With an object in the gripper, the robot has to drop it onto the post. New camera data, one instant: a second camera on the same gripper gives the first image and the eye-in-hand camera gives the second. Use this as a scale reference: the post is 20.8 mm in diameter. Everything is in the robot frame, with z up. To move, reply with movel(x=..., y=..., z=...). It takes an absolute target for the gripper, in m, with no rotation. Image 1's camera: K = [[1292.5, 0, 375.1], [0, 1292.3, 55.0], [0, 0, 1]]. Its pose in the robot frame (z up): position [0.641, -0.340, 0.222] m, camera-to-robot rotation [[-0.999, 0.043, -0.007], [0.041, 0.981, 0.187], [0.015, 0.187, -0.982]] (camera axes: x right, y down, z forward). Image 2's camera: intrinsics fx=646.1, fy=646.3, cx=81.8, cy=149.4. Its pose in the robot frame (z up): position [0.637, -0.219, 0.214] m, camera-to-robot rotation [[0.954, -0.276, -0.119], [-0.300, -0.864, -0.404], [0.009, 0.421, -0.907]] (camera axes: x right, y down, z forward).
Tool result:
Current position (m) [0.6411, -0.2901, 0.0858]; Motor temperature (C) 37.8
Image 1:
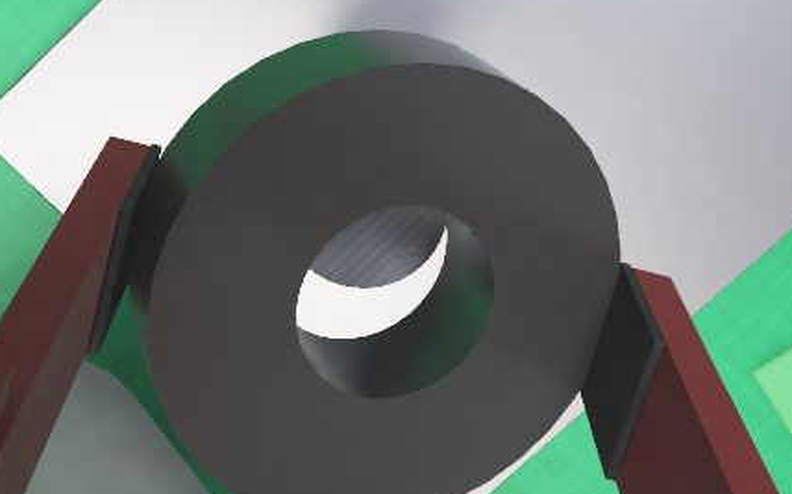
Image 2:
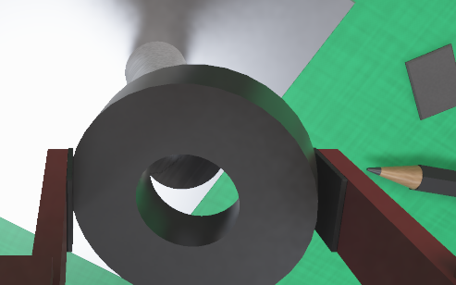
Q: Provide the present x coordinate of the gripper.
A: 0.6411

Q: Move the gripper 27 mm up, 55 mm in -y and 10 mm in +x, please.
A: movel(x=0.6511, y=-0.3451, z=0.1128)

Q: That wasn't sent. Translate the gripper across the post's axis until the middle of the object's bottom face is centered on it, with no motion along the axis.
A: movel(x=0.6402, y=-0.2908, z=0.0858)
